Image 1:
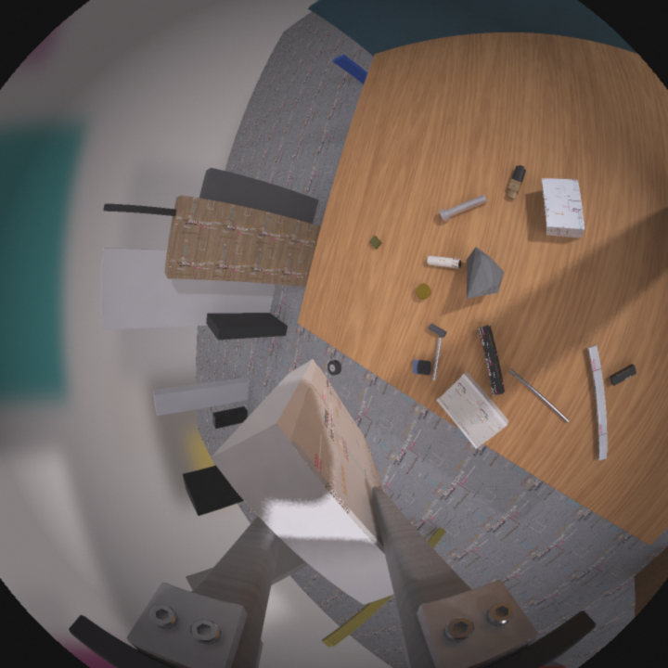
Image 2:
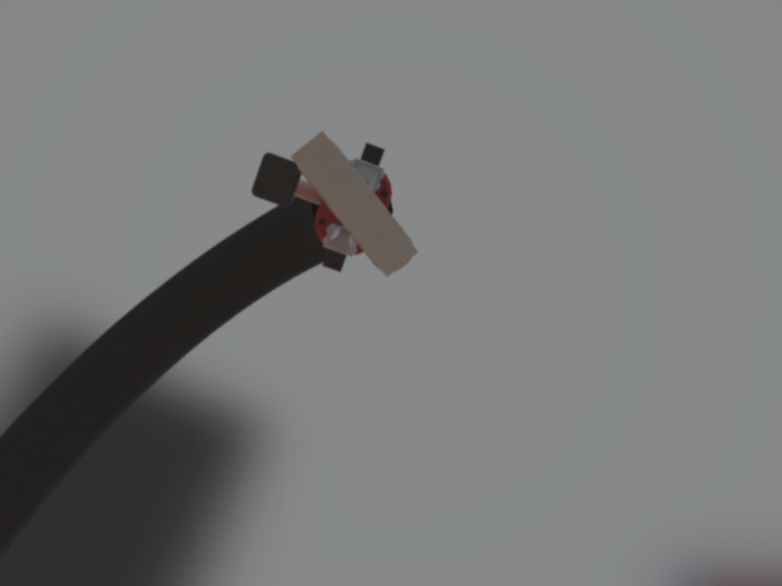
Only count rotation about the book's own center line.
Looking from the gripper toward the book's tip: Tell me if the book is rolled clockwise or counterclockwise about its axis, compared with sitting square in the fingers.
counterclockwise

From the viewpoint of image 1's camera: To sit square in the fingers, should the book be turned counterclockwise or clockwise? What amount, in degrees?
clockwise, 31°

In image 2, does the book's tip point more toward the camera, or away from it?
toward

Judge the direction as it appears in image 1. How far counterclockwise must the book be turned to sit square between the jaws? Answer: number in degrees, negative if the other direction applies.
-31

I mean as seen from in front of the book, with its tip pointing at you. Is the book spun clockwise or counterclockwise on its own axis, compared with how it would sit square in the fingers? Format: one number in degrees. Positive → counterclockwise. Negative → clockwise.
-31
